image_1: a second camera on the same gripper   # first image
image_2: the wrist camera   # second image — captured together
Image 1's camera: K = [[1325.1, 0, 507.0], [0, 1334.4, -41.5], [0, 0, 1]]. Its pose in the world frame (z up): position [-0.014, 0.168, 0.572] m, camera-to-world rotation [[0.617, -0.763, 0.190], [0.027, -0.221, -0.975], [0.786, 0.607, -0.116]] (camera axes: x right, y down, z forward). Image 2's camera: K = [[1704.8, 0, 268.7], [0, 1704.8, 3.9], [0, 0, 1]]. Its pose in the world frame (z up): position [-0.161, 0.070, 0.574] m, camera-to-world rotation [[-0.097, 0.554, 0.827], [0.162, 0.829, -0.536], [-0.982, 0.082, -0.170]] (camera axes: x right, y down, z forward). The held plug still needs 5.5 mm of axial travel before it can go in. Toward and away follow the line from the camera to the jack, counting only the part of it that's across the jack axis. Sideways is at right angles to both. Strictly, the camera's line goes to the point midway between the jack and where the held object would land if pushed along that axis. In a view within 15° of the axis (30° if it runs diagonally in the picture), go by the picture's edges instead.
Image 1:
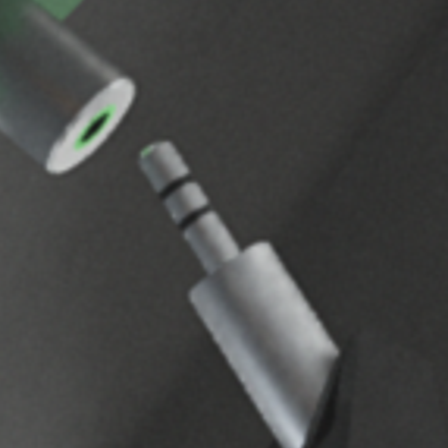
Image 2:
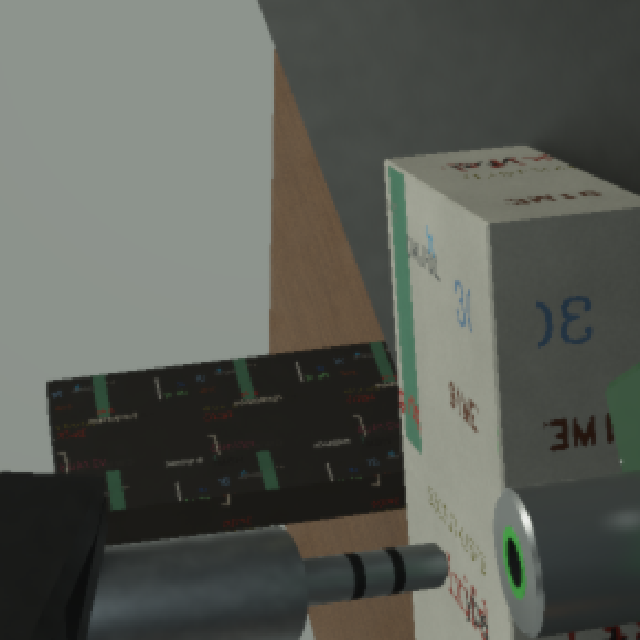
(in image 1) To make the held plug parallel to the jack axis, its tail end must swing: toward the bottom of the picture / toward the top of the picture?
Up
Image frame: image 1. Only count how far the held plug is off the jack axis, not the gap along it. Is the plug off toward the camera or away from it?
away
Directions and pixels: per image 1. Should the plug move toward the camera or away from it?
toward
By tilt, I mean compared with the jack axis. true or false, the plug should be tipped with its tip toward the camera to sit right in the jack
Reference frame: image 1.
true
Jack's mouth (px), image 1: (94, 127)
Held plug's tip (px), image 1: (152, 148)
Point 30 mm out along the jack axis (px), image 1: (333, 326)
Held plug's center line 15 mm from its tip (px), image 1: (234, 278)
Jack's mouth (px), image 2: (514, 562)
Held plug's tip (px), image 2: (440, 564)
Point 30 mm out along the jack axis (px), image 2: (136, 617)
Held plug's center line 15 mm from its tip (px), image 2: (270, 587)
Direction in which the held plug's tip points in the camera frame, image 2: [0.90, 0.03, 0.43]
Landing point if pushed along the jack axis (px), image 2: (506, 555)
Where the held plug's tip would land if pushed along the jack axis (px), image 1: (110, 113)
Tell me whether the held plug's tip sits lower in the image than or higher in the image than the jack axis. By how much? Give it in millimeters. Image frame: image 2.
0.7 mm higher
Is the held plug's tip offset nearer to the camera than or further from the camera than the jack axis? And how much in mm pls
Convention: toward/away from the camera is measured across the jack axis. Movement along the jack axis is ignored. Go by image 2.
2.0 mm further
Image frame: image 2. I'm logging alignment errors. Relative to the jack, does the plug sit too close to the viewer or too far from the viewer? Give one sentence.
It sits too far from the viewer.
